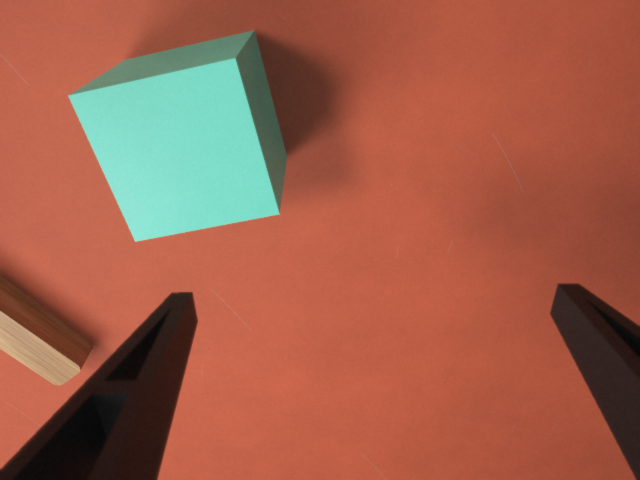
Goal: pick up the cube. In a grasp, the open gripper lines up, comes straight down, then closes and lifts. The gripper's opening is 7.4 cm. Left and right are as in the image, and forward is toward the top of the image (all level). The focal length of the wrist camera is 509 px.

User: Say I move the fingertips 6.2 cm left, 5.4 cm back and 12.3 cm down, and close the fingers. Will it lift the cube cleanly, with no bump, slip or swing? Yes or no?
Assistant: No

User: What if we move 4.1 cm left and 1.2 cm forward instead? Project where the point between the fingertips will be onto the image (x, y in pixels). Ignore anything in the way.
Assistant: (169, 255)

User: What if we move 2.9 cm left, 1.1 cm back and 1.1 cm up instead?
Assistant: (229, 380)

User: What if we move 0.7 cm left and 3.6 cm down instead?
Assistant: (336, 221)

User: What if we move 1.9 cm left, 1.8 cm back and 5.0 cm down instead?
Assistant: (292, 249)

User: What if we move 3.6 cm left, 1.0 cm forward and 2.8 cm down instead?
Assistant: (218, 200)

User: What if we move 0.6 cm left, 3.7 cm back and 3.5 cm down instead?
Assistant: (337, 329)

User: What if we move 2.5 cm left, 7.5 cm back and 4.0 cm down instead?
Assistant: (278, 405)
